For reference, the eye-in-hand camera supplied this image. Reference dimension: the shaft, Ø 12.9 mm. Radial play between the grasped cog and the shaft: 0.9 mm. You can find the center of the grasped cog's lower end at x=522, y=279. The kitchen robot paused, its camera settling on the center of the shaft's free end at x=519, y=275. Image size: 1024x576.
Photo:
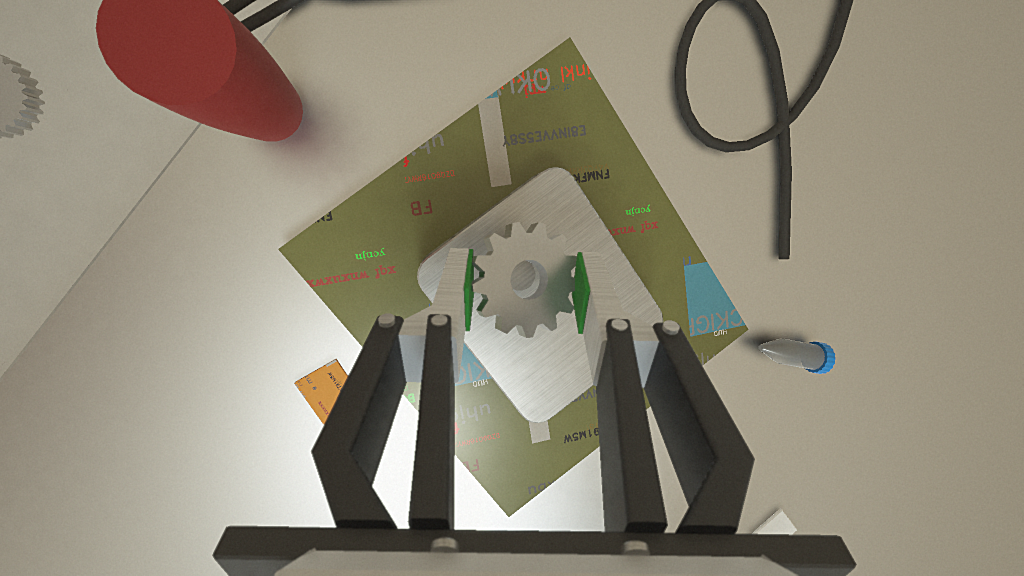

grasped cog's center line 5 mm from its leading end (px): x=526, y=279
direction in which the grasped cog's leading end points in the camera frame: [-0.32, -0.04, 0.95]
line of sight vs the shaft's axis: 12°
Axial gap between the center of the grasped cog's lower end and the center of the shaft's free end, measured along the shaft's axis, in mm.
Can't tell exactly when looking along the axis: roughly 9 to 28 mm. A side view would help.
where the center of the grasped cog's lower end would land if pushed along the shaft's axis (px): x=516, y=275
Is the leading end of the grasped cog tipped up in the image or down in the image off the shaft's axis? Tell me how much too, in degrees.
down, 5°
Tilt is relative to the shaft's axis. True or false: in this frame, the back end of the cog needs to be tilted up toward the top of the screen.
False
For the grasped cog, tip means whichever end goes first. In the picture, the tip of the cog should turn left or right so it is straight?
right
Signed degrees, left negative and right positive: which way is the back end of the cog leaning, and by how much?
+9°
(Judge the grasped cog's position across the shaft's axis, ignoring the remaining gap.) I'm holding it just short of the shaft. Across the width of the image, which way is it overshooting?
To the left.
